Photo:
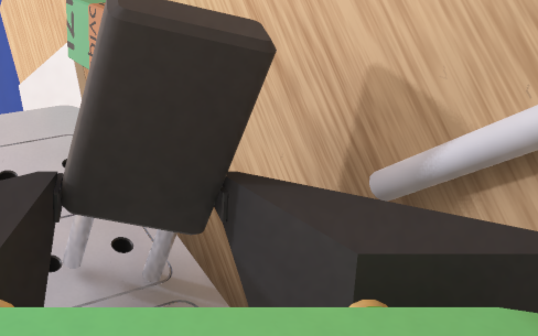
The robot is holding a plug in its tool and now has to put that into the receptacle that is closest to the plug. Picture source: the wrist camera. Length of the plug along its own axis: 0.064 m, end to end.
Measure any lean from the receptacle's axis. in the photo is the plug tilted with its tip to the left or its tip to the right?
left
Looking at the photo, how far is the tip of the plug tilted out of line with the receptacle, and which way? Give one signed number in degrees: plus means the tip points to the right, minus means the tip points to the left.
-7°
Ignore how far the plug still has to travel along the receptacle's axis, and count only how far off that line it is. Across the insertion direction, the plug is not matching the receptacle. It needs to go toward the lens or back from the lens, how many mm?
Back from the lens, 5.9 mm.
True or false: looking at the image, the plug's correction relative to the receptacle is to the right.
False
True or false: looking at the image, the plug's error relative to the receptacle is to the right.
True
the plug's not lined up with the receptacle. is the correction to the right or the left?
to the left
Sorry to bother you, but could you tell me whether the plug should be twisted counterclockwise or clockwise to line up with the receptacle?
Counterclockwise
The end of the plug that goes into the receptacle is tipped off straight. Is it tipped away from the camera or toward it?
toward
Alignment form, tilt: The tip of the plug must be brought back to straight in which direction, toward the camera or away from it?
The tip must be brought back 5° away from the camera.
